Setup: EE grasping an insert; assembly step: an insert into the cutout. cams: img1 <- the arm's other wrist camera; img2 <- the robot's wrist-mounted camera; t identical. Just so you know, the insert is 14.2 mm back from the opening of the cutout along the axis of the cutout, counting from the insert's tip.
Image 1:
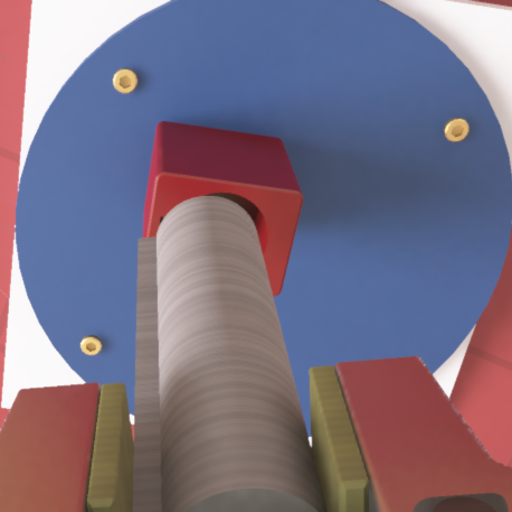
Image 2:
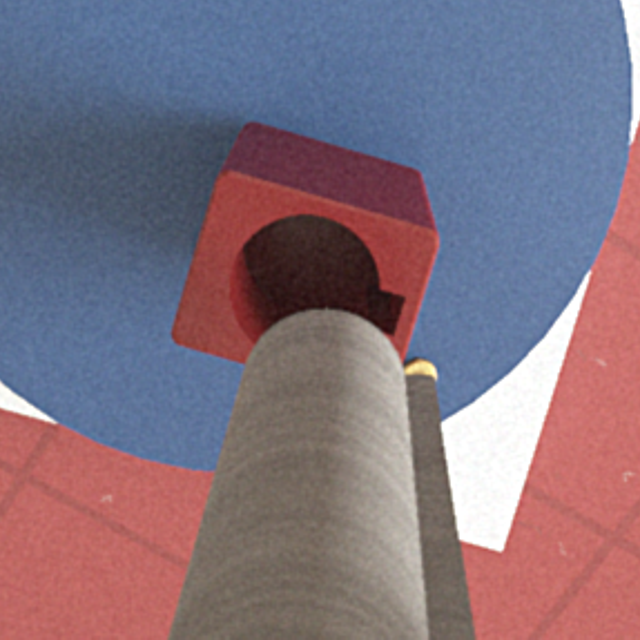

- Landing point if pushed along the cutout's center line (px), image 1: (203,210)
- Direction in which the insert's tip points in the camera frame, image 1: [0.00, -0.51, 0.86]
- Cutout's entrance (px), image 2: (304,288)
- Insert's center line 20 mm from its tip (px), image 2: (314,490)
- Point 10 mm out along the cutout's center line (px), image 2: (300,321)
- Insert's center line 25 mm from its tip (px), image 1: (217,323)
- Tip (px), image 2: (323,391)
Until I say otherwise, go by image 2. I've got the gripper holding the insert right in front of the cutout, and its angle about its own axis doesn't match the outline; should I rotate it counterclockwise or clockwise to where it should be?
Rotate it 14° clockwise.
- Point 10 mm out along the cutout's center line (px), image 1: (223,261)
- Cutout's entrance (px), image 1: (220,237)
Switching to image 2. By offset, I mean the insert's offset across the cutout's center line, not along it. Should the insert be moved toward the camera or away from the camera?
toward the camera
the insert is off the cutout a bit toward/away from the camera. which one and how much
away, 5.2 mm
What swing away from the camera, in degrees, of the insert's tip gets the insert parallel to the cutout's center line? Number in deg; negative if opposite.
-1
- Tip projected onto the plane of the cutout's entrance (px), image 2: (326,337)
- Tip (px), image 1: (206,243)
